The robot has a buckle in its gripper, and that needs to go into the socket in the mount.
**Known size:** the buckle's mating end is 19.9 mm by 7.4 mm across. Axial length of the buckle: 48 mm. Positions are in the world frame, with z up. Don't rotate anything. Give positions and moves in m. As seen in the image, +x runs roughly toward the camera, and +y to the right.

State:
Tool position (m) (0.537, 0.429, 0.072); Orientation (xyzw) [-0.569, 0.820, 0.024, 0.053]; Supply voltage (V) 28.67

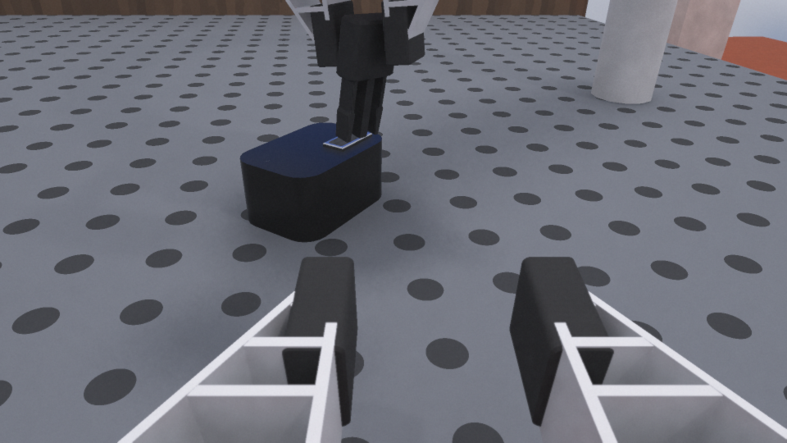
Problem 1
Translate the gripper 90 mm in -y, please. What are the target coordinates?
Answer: (0.537, 0.339, 0.072)
